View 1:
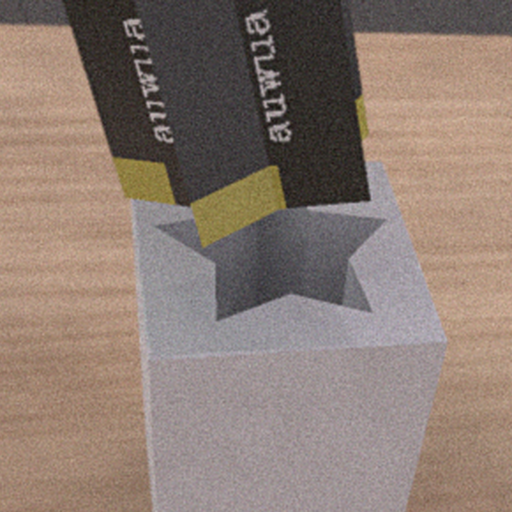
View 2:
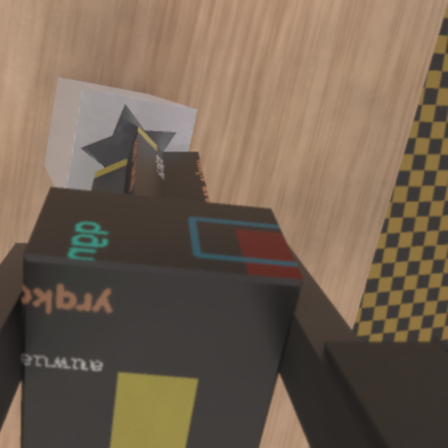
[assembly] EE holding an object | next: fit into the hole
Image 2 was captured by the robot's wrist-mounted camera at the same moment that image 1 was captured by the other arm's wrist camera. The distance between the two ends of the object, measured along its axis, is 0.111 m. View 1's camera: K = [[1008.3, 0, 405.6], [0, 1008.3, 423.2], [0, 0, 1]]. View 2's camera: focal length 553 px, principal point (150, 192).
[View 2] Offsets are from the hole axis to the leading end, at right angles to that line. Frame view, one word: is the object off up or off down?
down
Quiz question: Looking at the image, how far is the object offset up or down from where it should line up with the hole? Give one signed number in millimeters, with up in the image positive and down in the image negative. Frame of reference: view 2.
-5.6 mm
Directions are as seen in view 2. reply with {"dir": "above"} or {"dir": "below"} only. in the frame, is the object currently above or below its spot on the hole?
{"dir": "below"}
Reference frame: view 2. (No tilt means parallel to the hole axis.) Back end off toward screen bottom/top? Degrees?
Toward screen bottom, 9.4°
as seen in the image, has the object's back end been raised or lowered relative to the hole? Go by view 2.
it's been lowered.
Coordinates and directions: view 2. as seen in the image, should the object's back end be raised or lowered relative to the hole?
it should be raised.
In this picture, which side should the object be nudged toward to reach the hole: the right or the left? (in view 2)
It should be nudged toward the left.
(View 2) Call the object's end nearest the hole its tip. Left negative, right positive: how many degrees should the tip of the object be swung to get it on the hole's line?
-16.0°
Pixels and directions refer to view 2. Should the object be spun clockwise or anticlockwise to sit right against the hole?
clockwise
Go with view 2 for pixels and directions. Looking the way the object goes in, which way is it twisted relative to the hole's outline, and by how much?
Counterclockwise, 6.7°
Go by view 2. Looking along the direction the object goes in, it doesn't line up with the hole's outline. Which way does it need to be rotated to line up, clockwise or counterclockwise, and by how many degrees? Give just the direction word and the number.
clockwise 6.7
